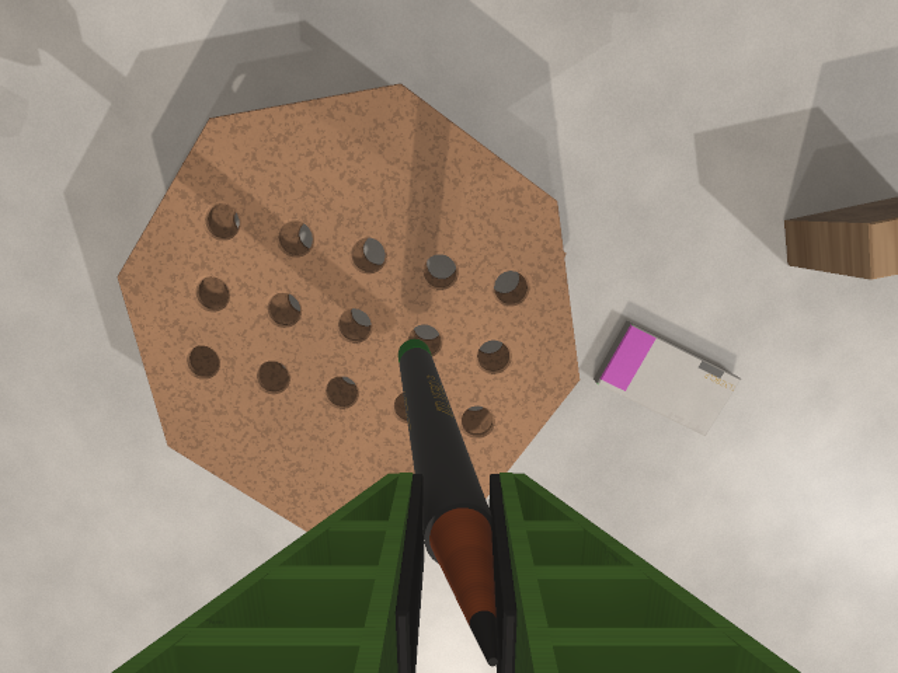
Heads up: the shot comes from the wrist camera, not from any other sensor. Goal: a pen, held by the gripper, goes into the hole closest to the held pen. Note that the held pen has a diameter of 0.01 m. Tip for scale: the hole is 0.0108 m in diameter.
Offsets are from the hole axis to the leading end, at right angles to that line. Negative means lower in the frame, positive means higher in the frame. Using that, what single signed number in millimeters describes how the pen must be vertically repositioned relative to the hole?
+1.2 mm
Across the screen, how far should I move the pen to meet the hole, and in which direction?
2.6 mm to the right
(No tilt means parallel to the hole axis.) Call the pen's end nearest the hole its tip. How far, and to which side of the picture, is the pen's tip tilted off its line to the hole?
7° to the left
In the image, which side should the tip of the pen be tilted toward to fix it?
Right
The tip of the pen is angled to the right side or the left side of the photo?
It is angled to the left side.
